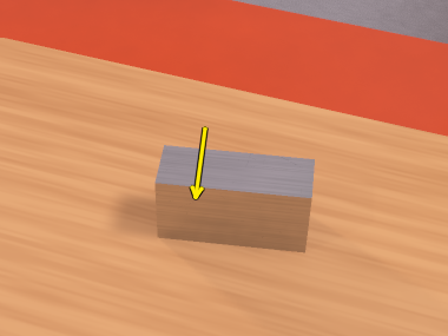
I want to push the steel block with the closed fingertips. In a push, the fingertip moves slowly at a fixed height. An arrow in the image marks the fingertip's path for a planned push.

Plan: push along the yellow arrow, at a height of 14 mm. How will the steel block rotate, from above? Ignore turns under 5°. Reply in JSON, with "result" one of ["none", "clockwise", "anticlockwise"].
{"result": "anticlockwise"}
